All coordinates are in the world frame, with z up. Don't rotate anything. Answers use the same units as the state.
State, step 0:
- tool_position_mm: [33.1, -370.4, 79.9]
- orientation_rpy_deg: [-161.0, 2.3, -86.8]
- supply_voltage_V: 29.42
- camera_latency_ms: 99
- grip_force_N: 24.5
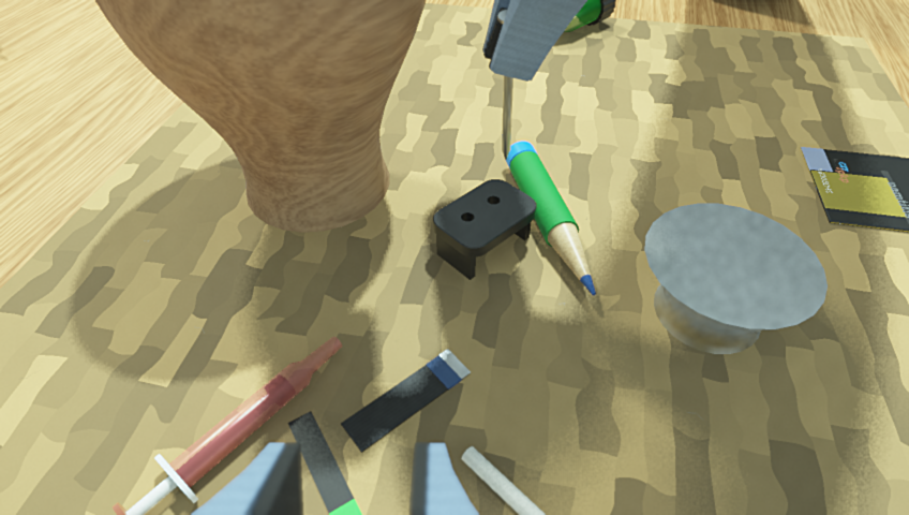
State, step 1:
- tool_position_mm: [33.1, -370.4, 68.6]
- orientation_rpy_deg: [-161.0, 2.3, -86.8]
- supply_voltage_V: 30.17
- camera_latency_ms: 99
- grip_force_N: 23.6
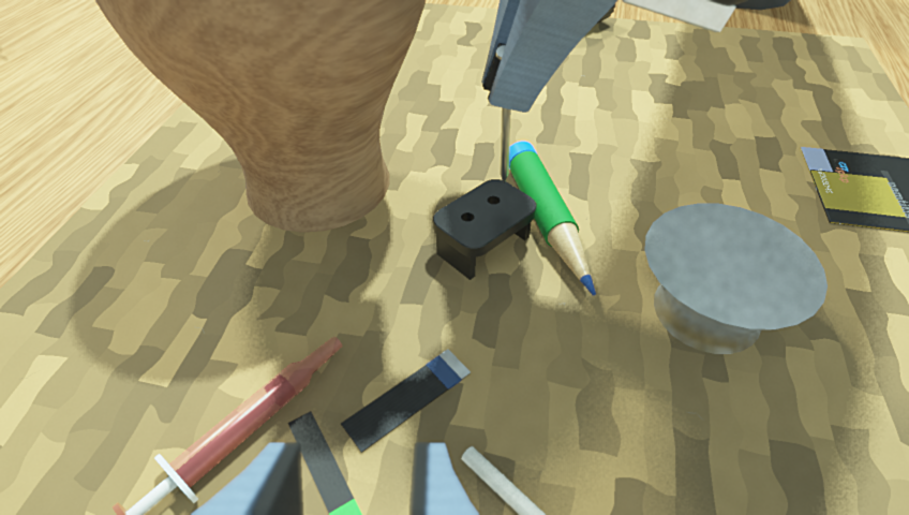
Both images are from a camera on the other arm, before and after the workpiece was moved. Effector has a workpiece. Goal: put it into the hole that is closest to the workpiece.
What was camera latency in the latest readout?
99 ms
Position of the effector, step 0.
[33.1, -370.4, 79.9]
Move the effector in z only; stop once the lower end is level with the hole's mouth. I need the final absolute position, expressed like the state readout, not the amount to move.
[33.1, -370.4, 60.1]
